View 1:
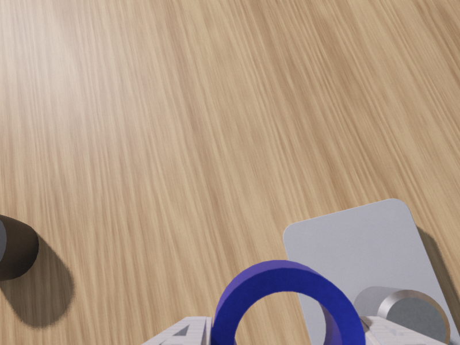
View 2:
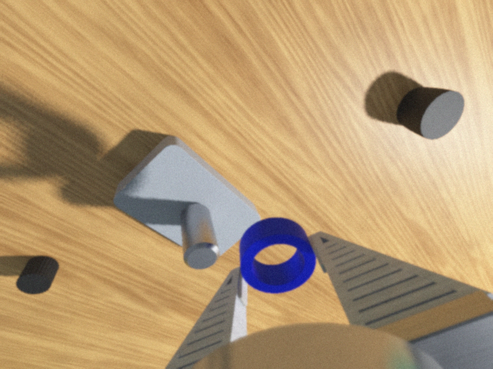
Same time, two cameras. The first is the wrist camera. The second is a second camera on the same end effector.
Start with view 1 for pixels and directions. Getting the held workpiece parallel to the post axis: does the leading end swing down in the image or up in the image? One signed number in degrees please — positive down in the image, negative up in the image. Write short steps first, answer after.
Leading end at (279, 327)
10 mm back along its center line: (285, 341)
If it were straight, that would be at (279, 333)
The difference has a component of 8.3 px down in the image
At about 4.93 px/mm, that's 8.3 / 4.93 = 1.7 mm
Its tail end leans asin(1.7 / 10) = 10° that way, so its leading end points up in the image
Final answer: 10

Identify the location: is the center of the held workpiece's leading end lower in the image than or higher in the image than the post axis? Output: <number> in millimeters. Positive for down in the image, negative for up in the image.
-1.3

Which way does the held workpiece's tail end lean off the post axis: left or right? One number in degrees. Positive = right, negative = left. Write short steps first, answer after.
Leading end at (279, 327)
10 mm back along its center line: (285, 341)
If it were straight, that would be at (279, 333)
The difference has a component of 6.2 px right
At about 4.57 px/mm, that's 6.2 / 4.57 = 1.4 mm
Its tail end leans asin(1.4 / 10) = 8° that way, so its leading end points left
Final answer: 8

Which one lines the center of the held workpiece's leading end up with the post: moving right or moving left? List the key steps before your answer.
Leading end at (279, 327), post at (415, 327)
Gap along the axis ≈ 15.7 mm
Pushed straight on, it lands at (280, 319)
Its miss has a component of 134.4 px left
Scale that way ≈ 3.65 px/mm
Offset = 134.4 / 3.65 = 36.8 mm
Final answer: Right
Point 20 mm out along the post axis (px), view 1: (447, 339)
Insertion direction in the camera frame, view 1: [0.15, 0.28, 0.95]
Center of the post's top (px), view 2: (202, 258)
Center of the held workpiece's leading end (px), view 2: (273, 246)
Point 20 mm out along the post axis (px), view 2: (207, 290)
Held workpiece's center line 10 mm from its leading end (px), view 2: (277, 260)
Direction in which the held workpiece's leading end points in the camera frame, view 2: [-0.06, -0.43, 0.90]
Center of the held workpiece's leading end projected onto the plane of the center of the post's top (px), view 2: (263, 225)

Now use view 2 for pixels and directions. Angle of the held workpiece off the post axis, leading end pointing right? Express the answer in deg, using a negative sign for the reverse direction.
10

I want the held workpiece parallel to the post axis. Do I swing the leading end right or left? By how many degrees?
Left, 10°

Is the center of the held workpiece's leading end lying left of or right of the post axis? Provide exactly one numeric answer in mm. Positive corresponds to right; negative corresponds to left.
35.8
